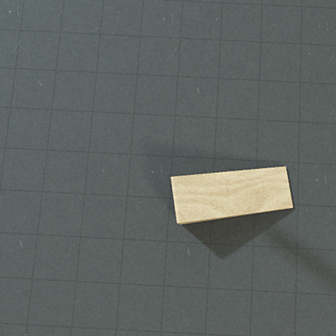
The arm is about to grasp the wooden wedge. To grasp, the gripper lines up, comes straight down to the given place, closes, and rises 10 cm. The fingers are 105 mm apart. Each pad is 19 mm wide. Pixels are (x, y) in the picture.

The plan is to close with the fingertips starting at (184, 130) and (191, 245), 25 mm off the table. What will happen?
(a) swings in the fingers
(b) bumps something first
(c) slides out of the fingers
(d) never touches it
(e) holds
e
